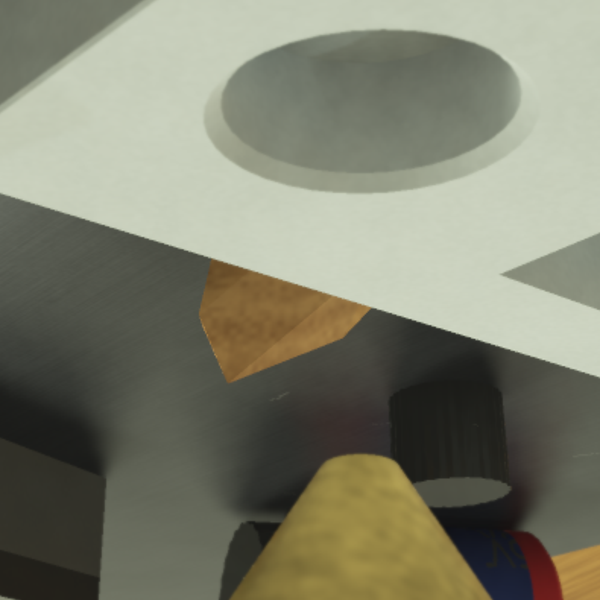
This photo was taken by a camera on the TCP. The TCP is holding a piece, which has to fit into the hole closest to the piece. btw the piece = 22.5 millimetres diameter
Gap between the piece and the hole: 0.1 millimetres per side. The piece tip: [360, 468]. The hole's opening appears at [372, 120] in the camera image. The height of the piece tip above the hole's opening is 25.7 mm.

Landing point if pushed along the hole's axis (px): [347, 119]
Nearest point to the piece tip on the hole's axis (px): [388, 468]
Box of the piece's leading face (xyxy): [321, 454, 399, 481]
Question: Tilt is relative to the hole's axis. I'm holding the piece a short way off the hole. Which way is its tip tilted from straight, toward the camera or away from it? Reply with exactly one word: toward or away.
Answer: away
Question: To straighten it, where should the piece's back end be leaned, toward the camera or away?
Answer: It should be leaned away from the camera.
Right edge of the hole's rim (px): [522, 113]
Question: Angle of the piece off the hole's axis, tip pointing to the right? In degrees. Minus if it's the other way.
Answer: +2
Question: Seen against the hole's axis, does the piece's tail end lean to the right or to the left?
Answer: Left
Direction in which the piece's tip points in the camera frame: [-0.01, -0.79, 0.61]
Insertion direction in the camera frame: [-0.04, -0.84, 0.54]
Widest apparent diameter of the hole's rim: 303 px
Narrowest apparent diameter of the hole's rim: 146 px
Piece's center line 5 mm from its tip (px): [360, 548]
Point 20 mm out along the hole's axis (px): [384, 381]
